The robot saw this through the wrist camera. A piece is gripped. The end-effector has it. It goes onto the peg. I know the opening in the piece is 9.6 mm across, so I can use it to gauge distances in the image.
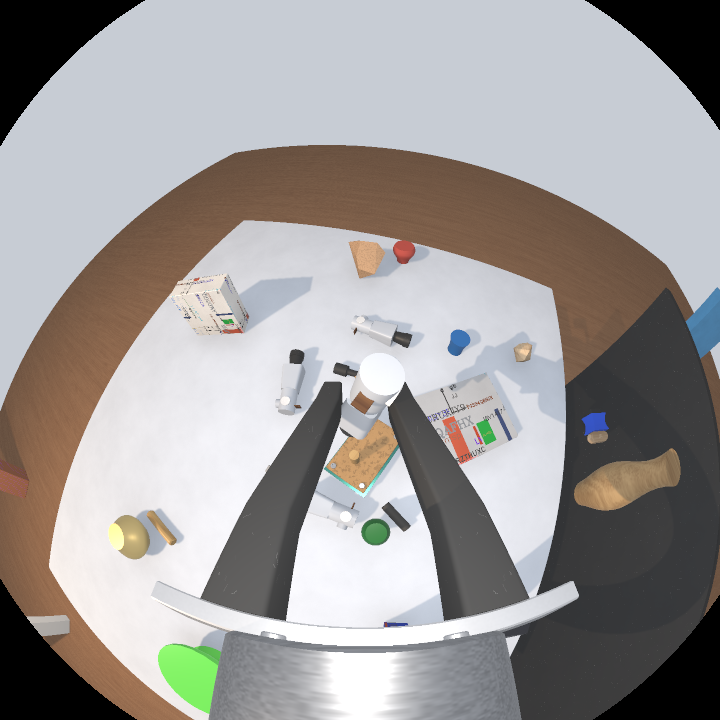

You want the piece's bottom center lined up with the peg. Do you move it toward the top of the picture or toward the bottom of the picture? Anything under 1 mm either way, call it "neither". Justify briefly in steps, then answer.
Bottom at (352, 424), peg at (354, 454)
Gap along the axis ≈ 66.7 mm
Pushed straight on, it lands at (355, 445)
Its miss has a component of 9.7 px toward the top of the picture
Scale that way ≈ 1.06 px/mm
Offset = 9.7 / 1.06 = 9.2 mm
=> down

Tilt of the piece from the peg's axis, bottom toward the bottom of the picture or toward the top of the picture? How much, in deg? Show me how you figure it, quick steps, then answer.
Bottom at (352, 424)
50 mm back along its center line: (367, 398)
If it were straight, that would be at (348, 395)
The difference has a component of 2.2 px toward the bottom of the picture
At about 1.81 px/mm, that's 2.2 / 1.81 = 1.2 mm
Its tail end leans asin(1.2 / 50) = 1° that way, so its bottom points toward the top of the picture
=> up, 1 degree

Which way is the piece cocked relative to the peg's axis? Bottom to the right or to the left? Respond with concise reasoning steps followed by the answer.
Bottom at (352, 424)
50 mm back along its center line: (367, 398)
If it were straight, that would be at (348, 395)
The difference has a component of 19.7 px to the right
At about 1.97 px/mm, that's 19.7 / 1.97 = 10.0 mm
Its tail end leans asin(10.0 / 50) = 12° that way, so its bottom points to the left
=> left

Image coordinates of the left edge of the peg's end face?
(348, 454)

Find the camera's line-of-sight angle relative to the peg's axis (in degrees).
11 degrees

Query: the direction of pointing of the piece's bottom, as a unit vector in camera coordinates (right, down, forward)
[-0.20, 0.48, 0.86]

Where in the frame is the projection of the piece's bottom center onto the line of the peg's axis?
(350, 437)

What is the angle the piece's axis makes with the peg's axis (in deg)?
12 degrees
